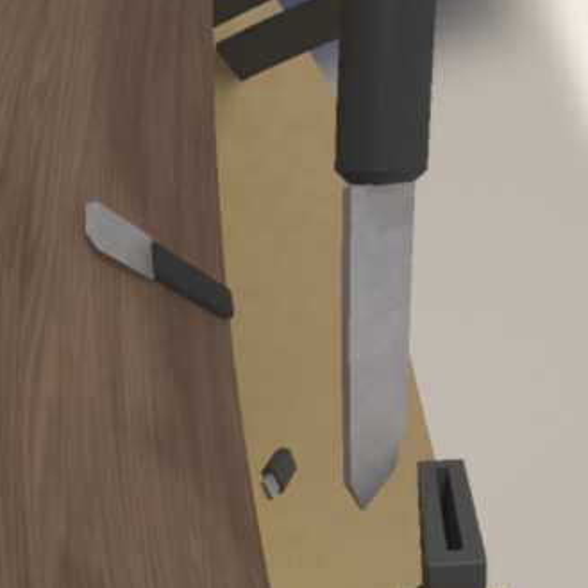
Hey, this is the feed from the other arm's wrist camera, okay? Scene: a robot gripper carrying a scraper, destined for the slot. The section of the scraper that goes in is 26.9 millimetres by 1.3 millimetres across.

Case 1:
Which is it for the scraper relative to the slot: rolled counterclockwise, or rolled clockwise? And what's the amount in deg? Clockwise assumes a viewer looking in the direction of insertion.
Clockwise, 21°
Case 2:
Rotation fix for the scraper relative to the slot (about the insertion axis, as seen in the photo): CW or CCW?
CCW
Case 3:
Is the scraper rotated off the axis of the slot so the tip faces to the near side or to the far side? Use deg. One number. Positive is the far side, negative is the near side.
-1
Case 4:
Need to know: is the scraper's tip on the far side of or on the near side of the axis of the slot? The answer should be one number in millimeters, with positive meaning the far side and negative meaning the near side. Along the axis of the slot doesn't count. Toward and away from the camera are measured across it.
-0.1
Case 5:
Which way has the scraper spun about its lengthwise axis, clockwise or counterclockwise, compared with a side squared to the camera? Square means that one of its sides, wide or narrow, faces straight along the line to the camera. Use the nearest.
Clockwise
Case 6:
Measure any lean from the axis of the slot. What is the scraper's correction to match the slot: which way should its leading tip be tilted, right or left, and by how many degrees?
Right, 4 degrees
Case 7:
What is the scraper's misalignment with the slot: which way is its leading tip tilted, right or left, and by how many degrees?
Left, 4 degrees
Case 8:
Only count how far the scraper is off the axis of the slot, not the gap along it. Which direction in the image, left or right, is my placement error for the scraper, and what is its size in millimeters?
Left, 12.3 mm
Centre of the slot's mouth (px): (447, 504)
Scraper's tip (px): (378, 489)
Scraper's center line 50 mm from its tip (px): (382, 199)
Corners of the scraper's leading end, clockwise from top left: (391, 469), (394, 470), (364, 510), (360, 509)
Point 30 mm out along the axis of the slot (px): (445, 345)
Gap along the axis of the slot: 3.9 mm
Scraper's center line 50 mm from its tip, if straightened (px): (361, 200)
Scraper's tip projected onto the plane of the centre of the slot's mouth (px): (379, 507)
